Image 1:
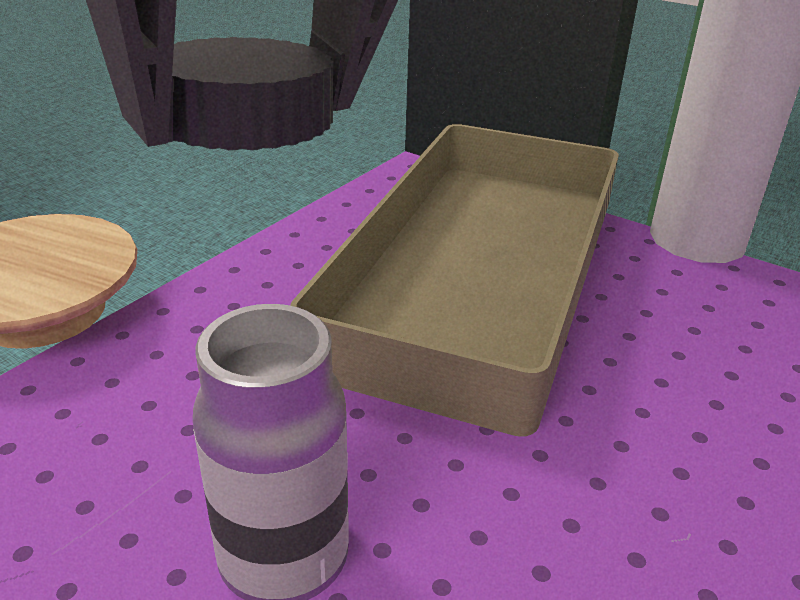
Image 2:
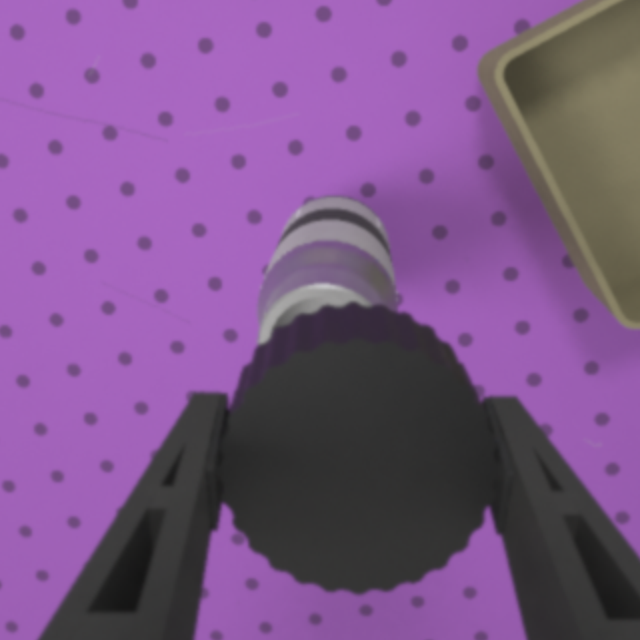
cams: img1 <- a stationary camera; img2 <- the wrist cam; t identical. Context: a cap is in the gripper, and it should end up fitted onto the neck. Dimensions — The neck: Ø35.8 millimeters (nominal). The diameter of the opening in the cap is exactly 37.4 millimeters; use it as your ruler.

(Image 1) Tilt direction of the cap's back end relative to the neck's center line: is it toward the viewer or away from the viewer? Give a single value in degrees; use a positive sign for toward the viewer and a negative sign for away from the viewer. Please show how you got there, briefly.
If it were straight, the cap would be seen about 69° from end-on
It's seen about 72° from end-on
Its back end leans 72 - 69 = 3° away from the viewer, so its leading end points toward the viewer
Answer: -3

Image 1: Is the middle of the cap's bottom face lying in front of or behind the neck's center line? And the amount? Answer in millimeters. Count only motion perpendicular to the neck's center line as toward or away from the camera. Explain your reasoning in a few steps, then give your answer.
Image 1: leading end at [244, 119], neck at [264, 340]
Image 2: leading end at [353, 417], neck at [323, 348]
Let g be the gap along the axis, d the offset away from image 1's camera, and s the offset to the right in image 1
s ≈ 0.1 mm
In image 1 it looks 54.3 mm out along the axis: 0.8 g + 0.61 d = 54.3
In image 2 it looks 11.0 mm out along the axis: 0.45 g - 0.82 d + 0.34 s = 11.0
Solving: g = 55.0 mm, d = 16.8 mm
Answer: behind, 16.8 mm

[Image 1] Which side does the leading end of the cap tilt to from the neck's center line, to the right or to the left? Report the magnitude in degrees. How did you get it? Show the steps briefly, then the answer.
Leading end at [244, 119]
10 mm back along its center line: [242, 78]
If it were straight, that would be at [240, 78]
The difference has a component of 1.6 px to the right
At about 4.29 px/mm, that's 1.6 / 4.29 = 0.4 mm
Its back end leans asin(0.4 / 10) = 2° that way, so its leading end points to the left
Answer: left, 2 deg
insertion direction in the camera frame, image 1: [-0.03, 0.83, 0.55]
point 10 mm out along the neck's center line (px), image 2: [320, 367]
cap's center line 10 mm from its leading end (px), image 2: [356, 452]
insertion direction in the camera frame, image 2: [0.06, -0.17, 0.98]
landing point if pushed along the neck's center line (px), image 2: [355, 296]
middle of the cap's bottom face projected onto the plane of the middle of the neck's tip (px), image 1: [261, 304]

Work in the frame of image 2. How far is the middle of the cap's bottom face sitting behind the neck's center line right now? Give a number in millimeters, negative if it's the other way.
-15.5

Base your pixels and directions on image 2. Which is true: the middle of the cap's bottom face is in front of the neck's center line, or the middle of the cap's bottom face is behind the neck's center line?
in front
